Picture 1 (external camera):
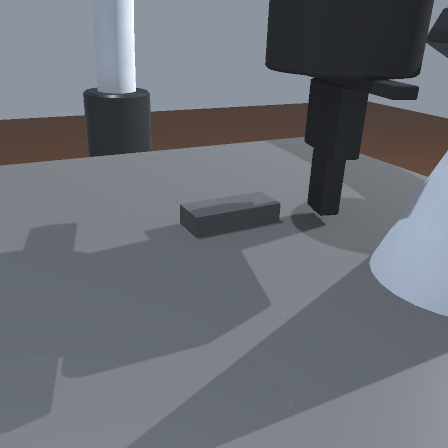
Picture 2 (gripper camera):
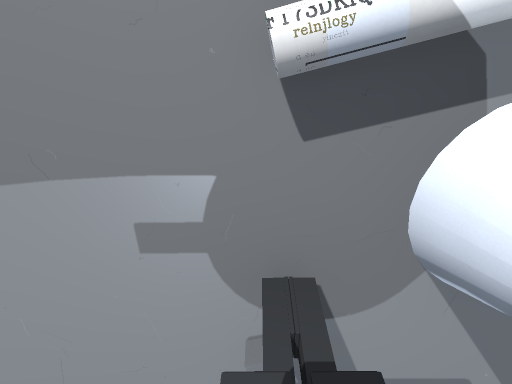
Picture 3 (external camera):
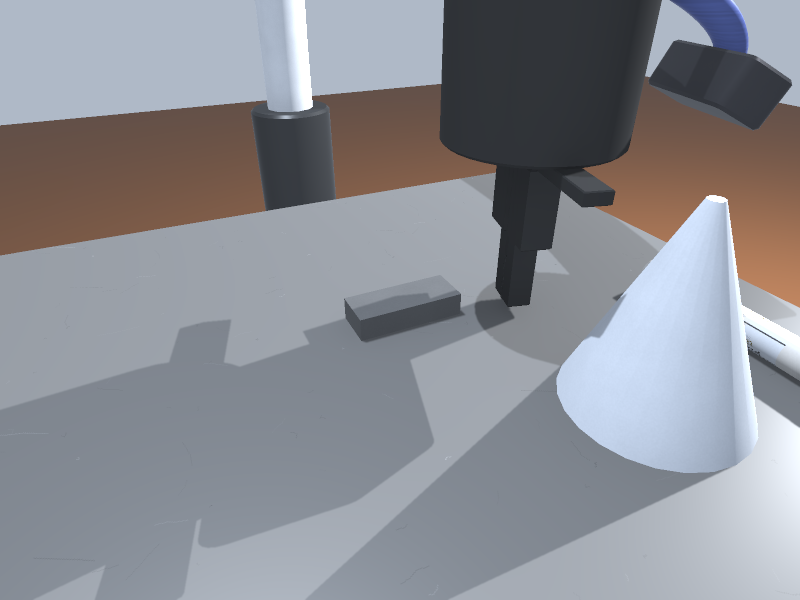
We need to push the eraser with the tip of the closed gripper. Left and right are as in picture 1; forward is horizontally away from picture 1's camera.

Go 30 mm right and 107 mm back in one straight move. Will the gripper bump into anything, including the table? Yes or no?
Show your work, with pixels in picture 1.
Path of the gripper's tip: (322, 209) to (442, 306)
Height above the table: 5 mm to 5 mm
After 45 mm, a finger hits the plastic cone at (379, 245).
Answer: Yes
